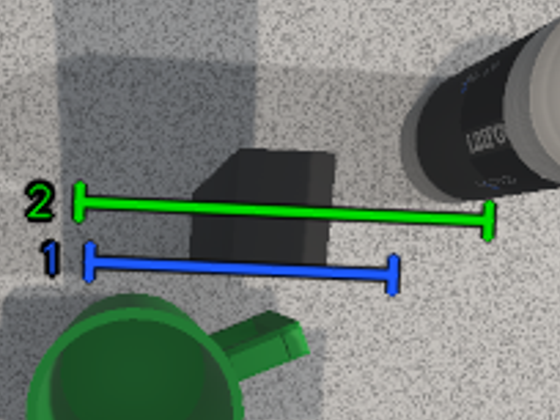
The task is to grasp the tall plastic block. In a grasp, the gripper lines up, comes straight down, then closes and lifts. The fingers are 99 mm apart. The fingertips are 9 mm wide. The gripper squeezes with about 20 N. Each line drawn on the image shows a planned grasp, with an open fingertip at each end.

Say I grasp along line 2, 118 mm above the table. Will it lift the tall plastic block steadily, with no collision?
No.
